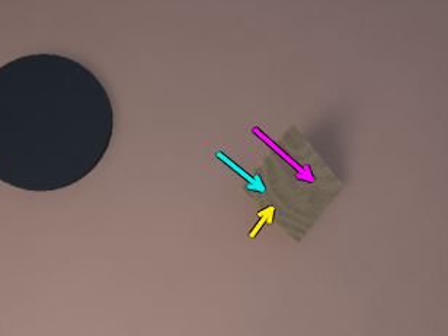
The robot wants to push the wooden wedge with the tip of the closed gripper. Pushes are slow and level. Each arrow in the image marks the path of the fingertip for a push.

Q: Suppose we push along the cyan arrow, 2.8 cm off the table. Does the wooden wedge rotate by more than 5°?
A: Yes
